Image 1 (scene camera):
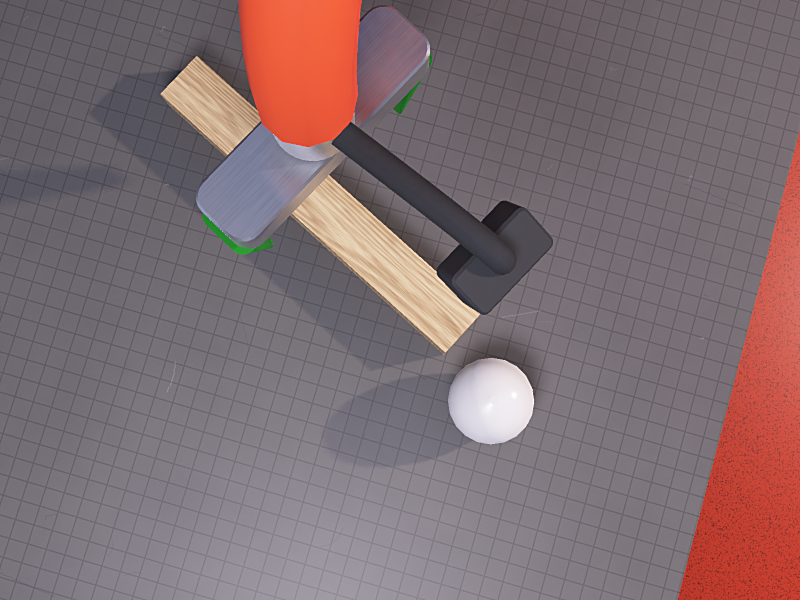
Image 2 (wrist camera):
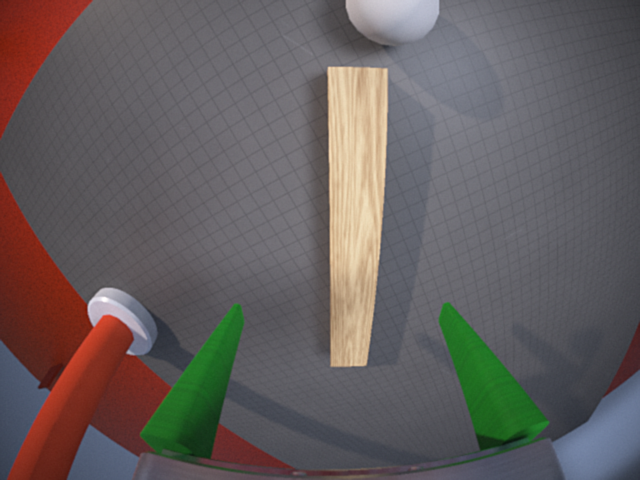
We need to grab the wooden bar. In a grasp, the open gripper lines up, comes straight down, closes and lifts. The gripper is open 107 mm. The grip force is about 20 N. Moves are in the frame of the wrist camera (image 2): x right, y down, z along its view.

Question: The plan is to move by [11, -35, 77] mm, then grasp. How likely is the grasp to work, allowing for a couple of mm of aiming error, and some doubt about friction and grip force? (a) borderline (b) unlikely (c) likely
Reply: c
